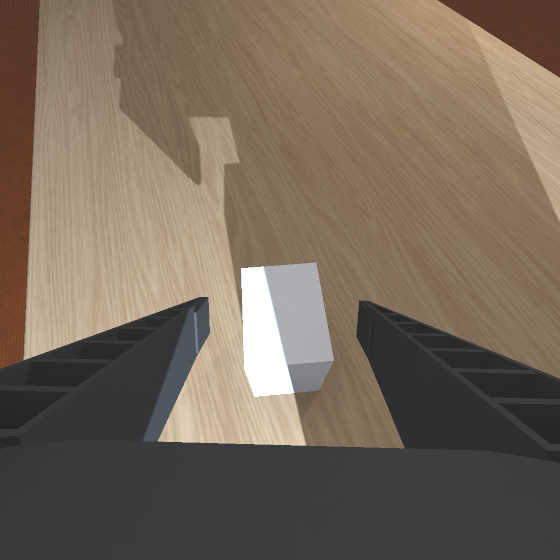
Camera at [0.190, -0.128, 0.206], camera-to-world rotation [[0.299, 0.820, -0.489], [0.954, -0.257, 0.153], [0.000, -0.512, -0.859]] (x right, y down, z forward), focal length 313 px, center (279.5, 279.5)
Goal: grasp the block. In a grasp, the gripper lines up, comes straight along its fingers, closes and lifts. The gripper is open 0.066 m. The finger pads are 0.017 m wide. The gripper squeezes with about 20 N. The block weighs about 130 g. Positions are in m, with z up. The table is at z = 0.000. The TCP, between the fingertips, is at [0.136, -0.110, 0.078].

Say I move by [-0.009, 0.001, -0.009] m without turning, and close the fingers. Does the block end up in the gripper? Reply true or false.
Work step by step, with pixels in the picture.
Open fingertips: [211, 306] and [347, 309]
Their height above the table: 0.068 m
Way in: clear.
The fingers overlap it by 0.004 m from their tips.
Width at the pads: 0.040 m
Once gripped, the pads press on it about 5° from head-on.
Weight: about 130 g
Center of mass: [283, 334]
The pads can hold that.
Answer: true

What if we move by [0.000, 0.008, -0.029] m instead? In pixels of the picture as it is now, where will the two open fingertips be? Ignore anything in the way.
[235, 334] and [359, 336]

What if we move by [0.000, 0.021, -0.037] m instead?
[260, 332] and [379, 335]

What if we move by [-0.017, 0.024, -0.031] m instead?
[255, 299] and [372, 302]

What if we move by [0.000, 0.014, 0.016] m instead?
[235, 289] and [397, 293]

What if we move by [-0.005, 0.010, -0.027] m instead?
[236, 323] and [360, 325]

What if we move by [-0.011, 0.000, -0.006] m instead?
[207, 300] and [345, 303]

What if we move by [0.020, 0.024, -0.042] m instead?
[275, 368] and [397, 371]

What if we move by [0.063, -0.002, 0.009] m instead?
[233, 476] and [439, 482]
